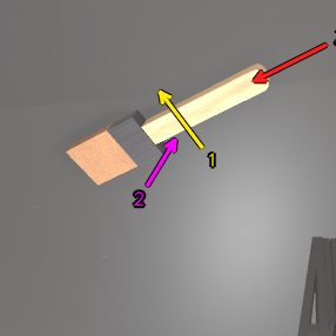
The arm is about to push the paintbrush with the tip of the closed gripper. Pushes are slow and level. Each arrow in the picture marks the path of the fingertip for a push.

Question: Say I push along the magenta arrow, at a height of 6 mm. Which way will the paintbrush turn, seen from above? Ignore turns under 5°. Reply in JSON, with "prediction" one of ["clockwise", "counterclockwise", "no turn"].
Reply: {"prediction": "no turn"}
